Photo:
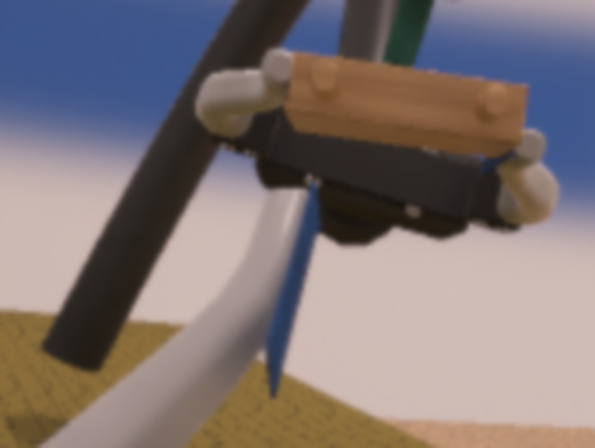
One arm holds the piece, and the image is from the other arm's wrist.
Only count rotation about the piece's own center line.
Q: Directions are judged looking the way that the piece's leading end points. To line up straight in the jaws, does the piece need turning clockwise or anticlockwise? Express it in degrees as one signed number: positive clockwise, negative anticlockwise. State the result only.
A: -9
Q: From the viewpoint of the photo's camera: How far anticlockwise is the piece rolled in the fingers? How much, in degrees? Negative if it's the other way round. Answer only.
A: 9
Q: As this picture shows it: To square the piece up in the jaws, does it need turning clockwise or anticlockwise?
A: Clockwise
